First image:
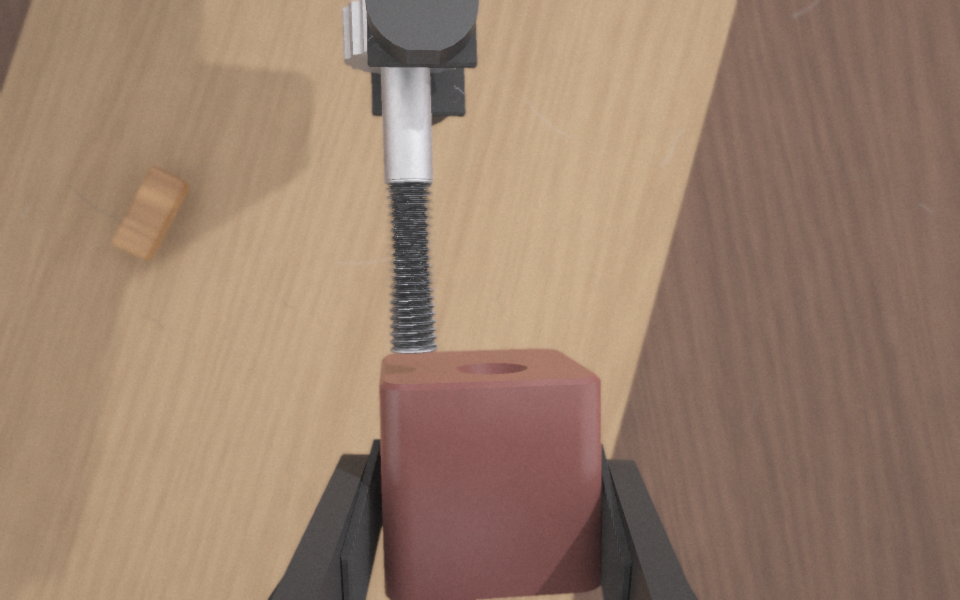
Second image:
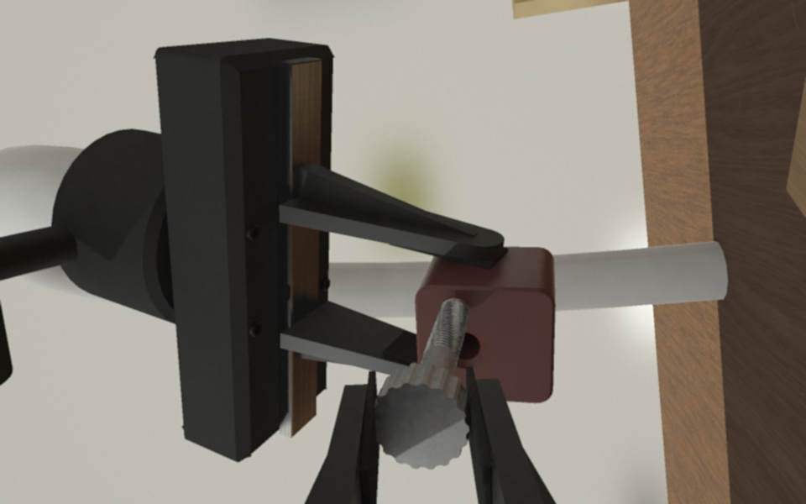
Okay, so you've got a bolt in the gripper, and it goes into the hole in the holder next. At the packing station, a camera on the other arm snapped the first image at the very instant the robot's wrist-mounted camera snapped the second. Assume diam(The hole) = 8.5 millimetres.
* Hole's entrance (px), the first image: (491, 368)
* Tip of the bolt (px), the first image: (413, 350)
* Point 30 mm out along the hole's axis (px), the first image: (488, 186)
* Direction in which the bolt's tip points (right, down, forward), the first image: [0.02, 1.00, 0.07]
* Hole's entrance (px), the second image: (464, 349)
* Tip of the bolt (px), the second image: (455, 311)
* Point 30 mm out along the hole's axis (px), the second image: (449, 409)
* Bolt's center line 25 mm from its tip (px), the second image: (441, 356)
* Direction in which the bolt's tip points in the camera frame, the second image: [0.20, -0.33, 0.92]
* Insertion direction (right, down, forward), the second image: [0.20, -0.33, 0.92]
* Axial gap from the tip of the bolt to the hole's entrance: 3.6 mm
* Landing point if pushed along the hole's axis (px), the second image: (456, 306)
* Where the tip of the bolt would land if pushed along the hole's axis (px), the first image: (414, 372)
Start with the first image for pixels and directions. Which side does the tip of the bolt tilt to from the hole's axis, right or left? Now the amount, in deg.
0 degrees
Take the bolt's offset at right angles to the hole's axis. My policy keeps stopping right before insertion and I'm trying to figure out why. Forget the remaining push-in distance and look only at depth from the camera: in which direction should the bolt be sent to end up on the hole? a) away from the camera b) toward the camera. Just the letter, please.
a
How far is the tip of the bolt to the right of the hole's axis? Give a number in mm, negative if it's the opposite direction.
-12.6
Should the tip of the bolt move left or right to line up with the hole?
Right
